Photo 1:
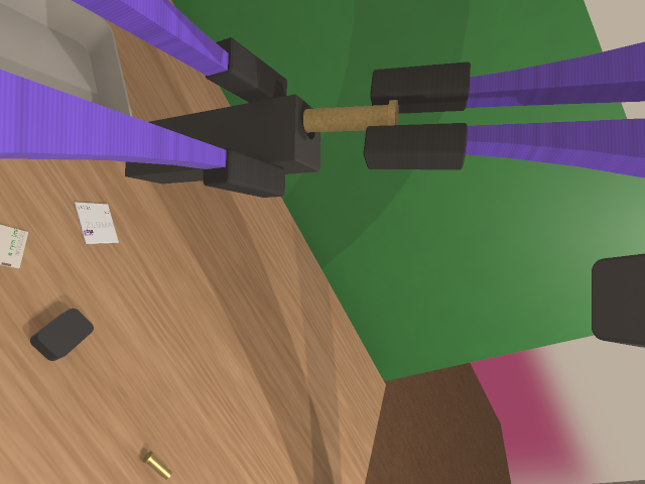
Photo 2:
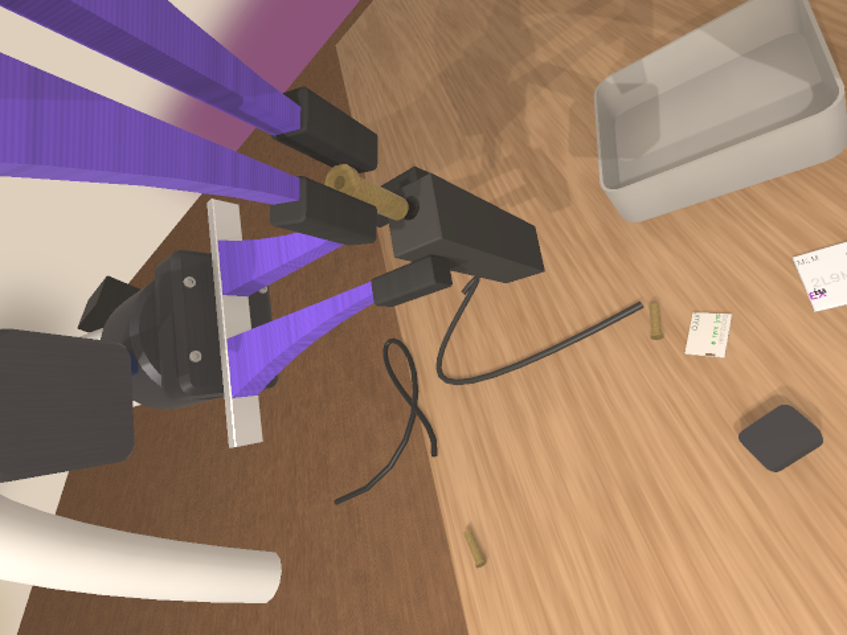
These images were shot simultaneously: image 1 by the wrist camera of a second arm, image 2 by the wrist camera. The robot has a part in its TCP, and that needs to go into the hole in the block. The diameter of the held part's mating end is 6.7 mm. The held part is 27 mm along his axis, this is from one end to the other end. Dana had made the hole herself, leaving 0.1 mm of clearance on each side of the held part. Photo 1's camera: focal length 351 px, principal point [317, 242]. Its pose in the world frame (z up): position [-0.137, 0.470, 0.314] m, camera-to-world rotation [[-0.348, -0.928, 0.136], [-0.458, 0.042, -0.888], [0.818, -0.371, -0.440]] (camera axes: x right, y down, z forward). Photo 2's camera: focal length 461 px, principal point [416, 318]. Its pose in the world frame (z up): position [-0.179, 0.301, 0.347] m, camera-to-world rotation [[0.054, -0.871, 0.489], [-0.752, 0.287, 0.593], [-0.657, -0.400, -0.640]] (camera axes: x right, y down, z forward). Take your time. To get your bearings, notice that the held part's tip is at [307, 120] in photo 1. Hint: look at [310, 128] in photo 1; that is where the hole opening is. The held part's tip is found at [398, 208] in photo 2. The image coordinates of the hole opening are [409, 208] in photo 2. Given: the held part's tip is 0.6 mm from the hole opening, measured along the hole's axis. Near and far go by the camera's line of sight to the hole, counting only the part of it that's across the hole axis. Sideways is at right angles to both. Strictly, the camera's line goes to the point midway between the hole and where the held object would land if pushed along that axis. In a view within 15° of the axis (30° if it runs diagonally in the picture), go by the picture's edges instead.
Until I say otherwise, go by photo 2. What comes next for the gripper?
Swing the part's back end 2° down in the image and 8° farther from the camera, pivoting on its tip. Shift the part 1.3 mm up in the image and 3.5 mm closer to the camera. Then guide it straight in.
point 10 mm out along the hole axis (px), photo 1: [340, 124]
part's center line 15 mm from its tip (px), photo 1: [355, 118]
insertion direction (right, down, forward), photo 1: [-0.90, -0.02, 0.43]
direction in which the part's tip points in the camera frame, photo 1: [-0.95, -0.07, 0.31]
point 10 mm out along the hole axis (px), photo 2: [387, 199]
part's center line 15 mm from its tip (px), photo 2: [368, 195]
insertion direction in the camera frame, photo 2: [0.60, 0.04, 0.80]
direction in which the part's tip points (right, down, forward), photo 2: [0.48, 0.02, 0.87]
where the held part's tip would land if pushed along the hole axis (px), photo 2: [399, 209]
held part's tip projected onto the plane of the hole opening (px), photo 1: [305, 121]
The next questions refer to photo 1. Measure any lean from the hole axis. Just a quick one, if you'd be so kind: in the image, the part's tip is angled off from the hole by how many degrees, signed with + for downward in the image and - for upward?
-5°
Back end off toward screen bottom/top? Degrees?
Toward screen bottom, 5°
